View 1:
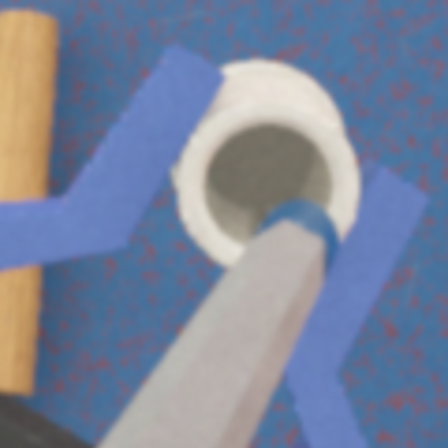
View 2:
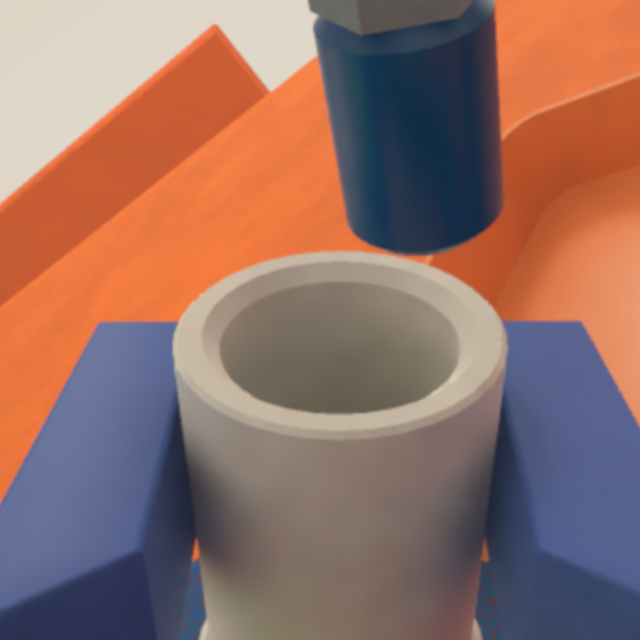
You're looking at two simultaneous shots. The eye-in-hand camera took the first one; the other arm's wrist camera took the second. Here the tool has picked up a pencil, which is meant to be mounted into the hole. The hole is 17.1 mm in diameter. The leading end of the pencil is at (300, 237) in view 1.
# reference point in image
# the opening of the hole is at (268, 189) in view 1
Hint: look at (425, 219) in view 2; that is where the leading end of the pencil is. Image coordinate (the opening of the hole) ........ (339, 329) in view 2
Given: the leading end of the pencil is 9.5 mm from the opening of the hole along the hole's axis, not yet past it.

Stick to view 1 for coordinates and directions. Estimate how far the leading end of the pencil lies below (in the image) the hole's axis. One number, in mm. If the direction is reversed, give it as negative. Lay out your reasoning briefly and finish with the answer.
Leading end at (300, 237), hole at (268, 189)
Gap along the axis ≈ 9.5 mm
Pushed straight in, it lands at (295, 223)
Its miss has a component of 33.5 px toward the bottom of the picture
Scale that way ≈ 7.55 px/mm
Offset = 33.5 / 7.55 = 4.4 mm
Answer: 4.4
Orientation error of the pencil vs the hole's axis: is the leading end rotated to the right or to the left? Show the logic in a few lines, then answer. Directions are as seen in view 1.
Leading end at (300, 237)
50 mm back along its center line: (241, 338)
If it were straight, that would be at (336, 337)
The difference has a component of 94.8 px to the left
At about 10.44 px/mm, that's 94.8 / 10.44 = 9.1 mm
Its tail end leans asin(9.1 / 50) = 10° that way, so its leading end points to the right
Answer: right
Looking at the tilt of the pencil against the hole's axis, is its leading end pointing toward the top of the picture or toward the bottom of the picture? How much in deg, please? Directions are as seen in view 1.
1° up
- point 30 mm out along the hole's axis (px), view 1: (281, 233)
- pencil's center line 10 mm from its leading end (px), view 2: (408, 68)
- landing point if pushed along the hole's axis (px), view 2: (418, 344)
